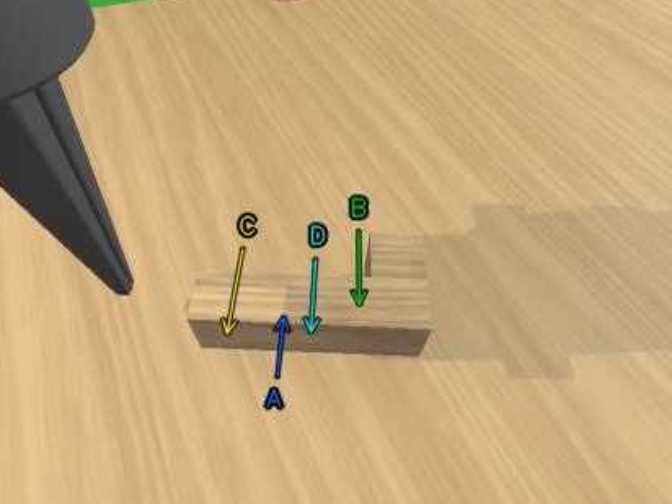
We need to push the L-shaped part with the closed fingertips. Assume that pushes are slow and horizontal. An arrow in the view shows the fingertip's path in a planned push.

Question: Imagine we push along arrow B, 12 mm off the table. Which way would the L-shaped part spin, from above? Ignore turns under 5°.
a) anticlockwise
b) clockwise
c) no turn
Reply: b
